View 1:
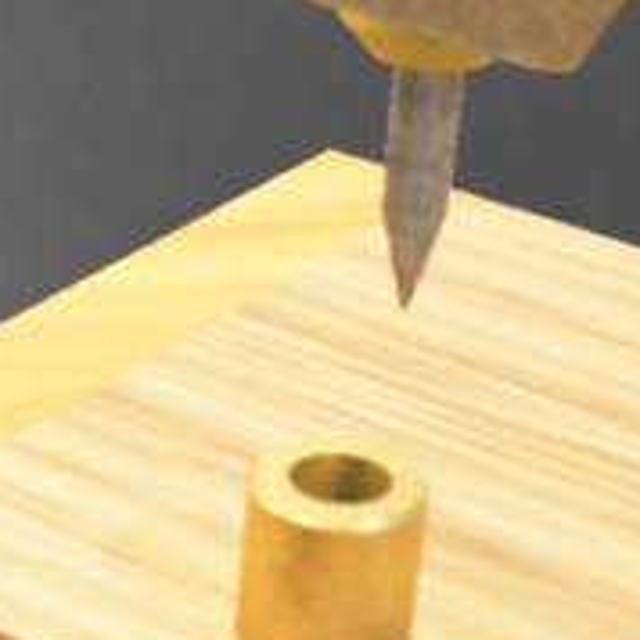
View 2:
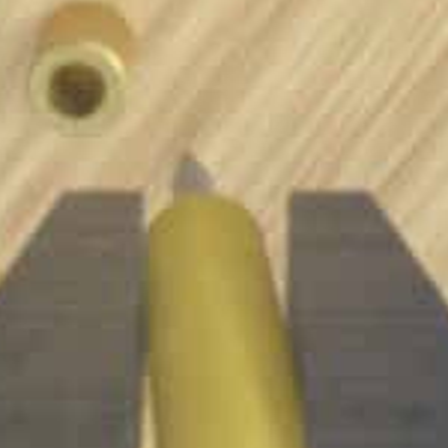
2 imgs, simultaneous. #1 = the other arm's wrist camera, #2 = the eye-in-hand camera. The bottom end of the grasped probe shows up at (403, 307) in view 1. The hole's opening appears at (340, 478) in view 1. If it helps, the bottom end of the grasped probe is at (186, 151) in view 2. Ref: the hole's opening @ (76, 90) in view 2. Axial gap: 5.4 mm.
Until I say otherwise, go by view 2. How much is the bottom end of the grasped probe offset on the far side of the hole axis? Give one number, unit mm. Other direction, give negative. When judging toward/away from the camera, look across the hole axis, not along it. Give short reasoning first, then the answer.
View 2: leading end at (186, 151), hole at (76, 90)
View 1: leading end at (403, 307), hole at (340, 478)
Let g be the gap along the axis, d the offset away from view 2's camera, and s the offset to the right in view 2
s ≈ 11.5 mm
In view 2 it looks 3.0 mm out along the axis: 0.46 g + 0.88 d - 0.08 s = 3.0
In view 1 it looks 10.2 mm out along the axis: 0.88 g - 0.04 d + 0.48 s = 10.2
Solving: g = 5.4 mm, d = 1.6 mm
Answer: 1.6
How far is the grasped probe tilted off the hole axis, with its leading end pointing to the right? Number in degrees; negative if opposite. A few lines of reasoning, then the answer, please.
Leading end at (186, 151)
30 mm back along its center line: (218, 354)
If it were straight, that would be at (170, 358)
The difference has a component of 46.9 px to the right
At about 13.52 px/mm, that's 46.9 / 13.52 = 3.5 mm
Its rear end leans asin(3.5 / 30) = 7° that way, so its leading end points to the left
Answer: -7
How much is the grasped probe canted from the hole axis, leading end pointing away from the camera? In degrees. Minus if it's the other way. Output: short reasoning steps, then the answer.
Leading end at (186, 151)
30 mm back along its center line: (218, 354)
If it were straight, that would be at (170, 358)
The difference has a component of 9.9 px nearer to the camera
At about 12.18 px/mm, that's 9.9 / 12.18 = 0.8 mm
Its rear end leans asin(0.8 / 30) = 2° that way, so its leading end points further from the camera
Answer: 2
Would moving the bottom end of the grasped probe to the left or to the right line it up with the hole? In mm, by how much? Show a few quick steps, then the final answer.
Leading end at (186, 151), hole at (76, 90)
Gap along the axis ≈ 5.4 mm
Pushed straight in, it lands at (188, 123)
Its miss has a component of 116.3 px to the right
Scale that way ≈ 10.15 px/mm
Offset = 116.3 / 10.15 = 11.5 mm
Answer: 11.5 mm left
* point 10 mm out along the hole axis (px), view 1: (359, 316)
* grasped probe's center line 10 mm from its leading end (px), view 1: (422, 138)
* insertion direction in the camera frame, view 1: [-0.02, 0.81, 0.58]
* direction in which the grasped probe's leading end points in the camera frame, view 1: [-0.02, 0.88, 0.48]
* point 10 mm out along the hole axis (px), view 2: (63, 141)
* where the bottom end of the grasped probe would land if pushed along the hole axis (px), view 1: (393, 391)
